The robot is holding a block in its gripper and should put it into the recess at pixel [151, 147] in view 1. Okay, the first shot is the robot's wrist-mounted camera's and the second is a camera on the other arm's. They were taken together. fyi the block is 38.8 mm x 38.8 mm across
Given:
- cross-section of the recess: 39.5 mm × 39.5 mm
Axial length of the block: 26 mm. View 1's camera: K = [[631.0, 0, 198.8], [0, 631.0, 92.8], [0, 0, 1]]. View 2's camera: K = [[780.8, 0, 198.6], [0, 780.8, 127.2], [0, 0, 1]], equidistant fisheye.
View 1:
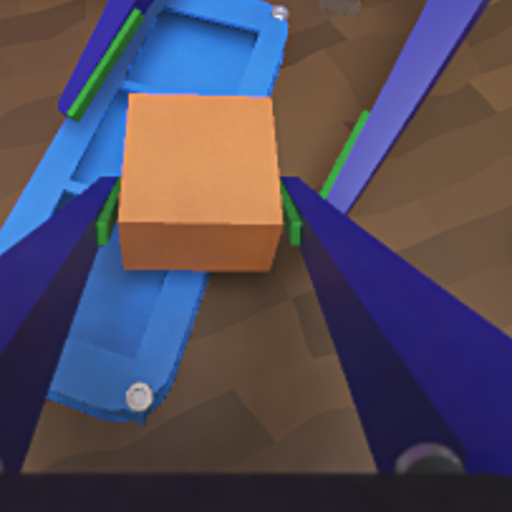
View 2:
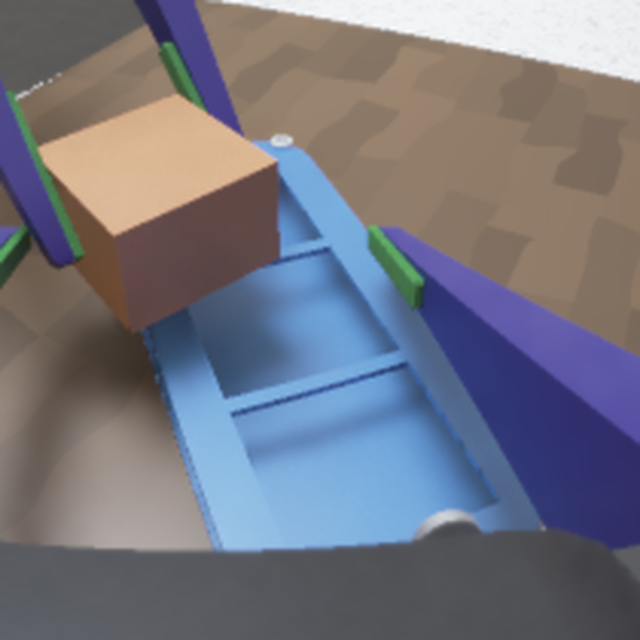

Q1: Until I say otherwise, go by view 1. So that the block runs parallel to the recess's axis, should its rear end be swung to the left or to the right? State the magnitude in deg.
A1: Left, 1 deg
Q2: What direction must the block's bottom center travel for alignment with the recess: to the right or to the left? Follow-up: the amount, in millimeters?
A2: Left, 13.3 mm
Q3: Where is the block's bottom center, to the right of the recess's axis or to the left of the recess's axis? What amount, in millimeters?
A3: Right, 13.3 mm
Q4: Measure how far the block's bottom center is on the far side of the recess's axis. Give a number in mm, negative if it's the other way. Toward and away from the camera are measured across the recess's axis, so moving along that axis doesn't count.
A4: -27.2
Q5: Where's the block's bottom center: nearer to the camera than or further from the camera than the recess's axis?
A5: Nearer
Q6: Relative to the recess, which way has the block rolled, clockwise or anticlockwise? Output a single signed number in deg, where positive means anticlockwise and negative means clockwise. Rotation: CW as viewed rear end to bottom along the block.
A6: +19
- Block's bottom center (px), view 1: [196, 206]
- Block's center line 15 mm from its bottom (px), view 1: [199, 178]
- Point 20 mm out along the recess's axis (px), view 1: [148, 109]
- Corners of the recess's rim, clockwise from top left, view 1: [119, 86], [227, 116], [189, 217], [68, 179]
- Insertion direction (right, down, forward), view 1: [-0.02, 0.62, 0.78]
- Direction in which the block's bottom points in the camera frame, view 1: [-0.04, 0.64, 0.77]
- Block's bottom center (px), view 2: [162, 250]
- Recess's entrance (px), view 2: [283, 315]
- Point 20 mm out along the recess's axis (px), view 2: [282, 245]
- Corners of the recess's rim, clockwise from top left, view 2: [177, 281], [330, 245], [400, 349], [224, 399]
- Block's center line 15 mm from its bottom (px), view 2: [155, 198]
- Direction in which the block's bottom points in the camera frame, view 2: [0.07, 0.86, 0.51]
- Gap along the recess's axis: 9.8 mm
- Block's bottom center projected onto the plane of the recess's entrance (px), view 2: [165, 282]
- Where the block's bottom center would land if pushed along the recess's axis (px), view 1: [196, 221]
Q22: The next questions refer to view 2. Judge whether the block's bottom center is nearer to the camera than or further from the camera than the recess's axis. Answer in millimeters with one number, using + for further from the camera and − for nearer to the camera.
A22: +14.4
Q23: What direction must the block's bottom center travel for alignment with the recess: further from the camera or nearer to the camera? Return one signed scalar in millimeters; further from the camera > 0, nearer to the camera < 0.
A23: -14.4
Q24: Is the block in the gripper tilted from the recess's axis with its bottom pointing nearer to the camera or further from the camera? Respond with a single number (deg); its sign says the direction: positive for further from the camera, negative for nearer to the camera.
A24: +2
